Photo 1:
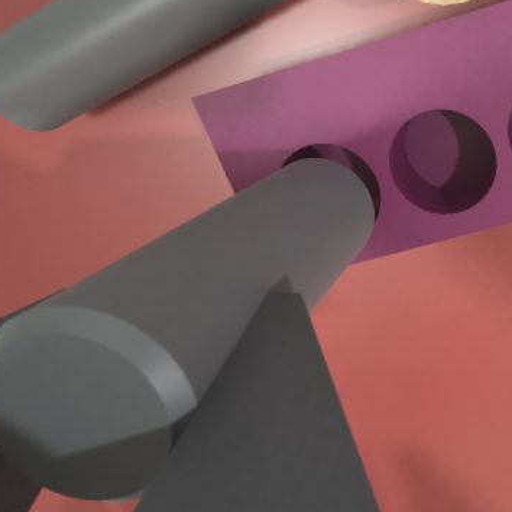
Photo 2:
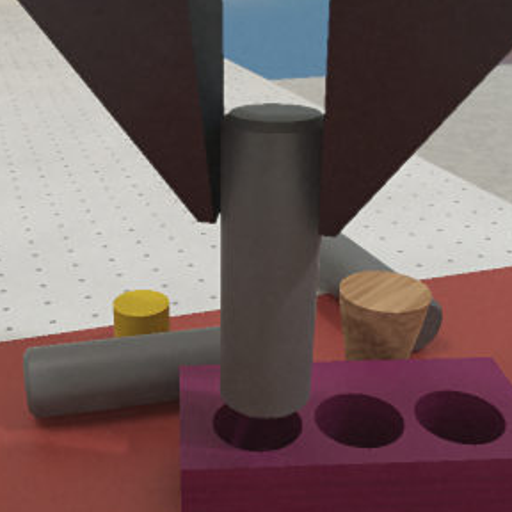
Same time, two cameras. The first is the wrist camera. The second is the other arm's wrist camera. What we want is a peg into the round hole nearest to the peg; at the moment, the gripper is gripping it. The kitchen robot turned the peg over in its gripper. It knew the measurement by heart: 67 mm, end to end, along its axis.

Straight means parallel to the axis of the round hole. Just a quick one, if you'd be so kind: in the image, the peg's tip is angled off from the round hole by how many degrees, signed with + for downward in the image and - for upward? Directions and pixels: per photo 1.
+2°

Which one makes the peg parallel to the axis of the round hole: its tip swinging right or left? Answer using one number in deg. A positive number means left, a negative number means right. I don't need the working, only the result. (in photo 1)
1

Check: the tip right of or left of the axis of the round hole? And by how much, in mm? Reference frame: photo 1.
Right, 1.6 mm

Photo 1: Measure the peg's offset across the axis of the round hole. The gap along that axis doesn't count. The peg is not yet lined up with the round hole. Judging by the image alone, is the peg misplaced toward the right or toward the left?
Toward the right
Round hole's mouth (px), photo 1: [328, 195]
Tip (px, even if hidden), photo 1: [323, 209]
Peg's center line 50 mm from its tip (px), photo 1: [178, 332]
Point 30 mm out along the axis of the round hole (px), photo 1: [269, 251]
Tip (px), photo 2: [264, 397]
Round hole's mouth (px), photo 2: [257, 422]
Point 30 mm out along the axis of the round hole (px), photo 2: [261, 317]
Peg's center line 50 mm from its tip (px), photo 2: [272, 195]
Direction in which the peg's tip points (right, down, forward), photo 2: [0.00, 0.88, 0.48]
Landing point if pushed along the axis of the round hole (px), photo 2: [263, 424]
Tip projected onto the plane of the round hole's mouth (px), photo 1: [335, 196]

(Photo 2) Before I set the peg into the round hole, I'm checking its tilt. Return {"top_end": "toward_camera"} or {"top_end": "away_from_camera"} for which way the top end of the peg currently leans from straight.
{"top_end": "away_from_camera"}

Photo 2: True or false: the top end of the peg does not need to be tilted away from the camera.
True
